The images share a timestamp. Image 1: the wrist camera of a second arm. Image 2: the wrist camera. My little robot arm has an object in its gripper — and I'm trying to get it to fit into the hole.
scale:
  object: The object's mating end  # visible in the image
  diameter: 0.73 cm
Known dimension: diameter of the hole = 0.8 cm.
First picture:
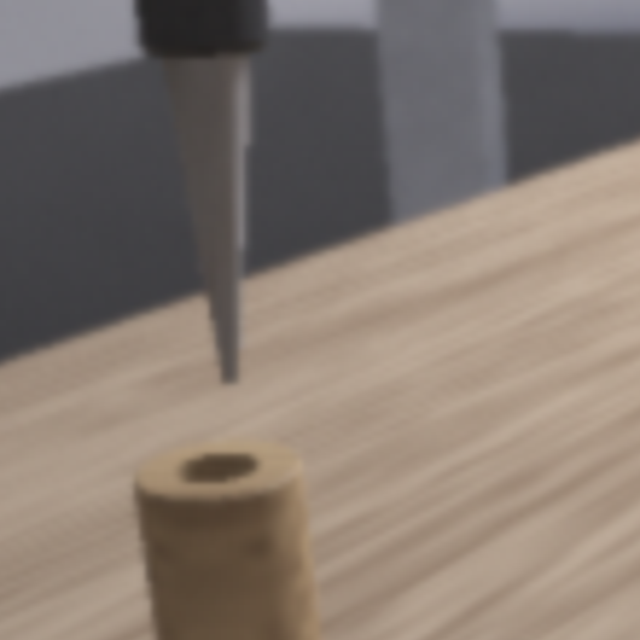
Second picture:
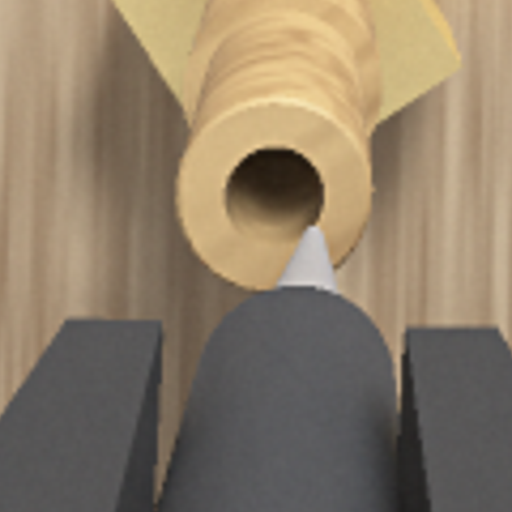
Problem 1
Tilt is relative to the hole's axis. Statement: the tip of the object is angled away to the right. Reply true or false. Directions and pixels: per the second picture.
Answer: true
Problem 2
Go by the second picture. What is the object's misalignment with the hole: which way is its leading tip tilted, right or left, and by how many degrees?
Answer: Right, 2 degrees
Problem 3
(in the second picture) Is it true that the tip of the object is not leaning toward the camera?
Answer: Yes
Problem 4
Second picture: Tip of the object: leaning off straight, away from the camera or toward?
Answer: Away
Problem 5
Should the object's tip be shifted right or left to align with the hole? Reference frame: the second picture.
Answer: Left
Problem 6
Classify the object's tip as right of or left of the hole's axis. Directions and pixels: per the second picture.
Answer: Right
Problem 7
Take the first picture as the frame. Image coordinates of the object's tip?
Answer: (230, 383)
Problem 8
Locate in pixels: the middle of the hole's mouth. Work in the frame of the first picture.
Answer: (216, 467)
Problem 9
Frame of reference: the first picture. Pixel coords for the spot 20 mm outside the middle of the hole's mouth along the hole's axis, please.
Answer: (189, 254)
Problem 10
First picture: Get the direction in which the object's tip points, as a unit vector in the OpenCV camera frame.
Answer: [0.06, 0.95, 0.29]
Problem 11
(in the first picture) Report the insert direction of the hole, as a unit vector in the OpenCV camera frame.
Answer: [0.09, 0.92, 0.38]
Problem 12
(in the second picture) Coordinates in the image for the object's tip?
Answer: (313, 236)
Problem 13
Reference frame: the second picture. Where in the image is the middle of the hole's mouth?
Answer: (274, 196)
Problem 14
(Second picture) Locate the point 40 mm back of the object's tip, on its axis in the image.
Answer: (285, 476)
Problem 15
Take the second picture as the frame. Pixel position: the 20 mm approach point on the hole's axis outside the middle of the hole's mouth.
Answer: (265, 304)
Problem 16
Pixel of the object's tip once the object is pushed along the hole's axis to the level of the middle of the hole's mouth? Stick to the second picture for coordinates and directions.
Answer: (314, 194)
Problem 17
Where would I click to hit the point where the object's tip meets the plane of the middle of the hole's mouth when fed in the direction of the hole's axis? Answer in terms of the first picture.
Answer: (242, 473)
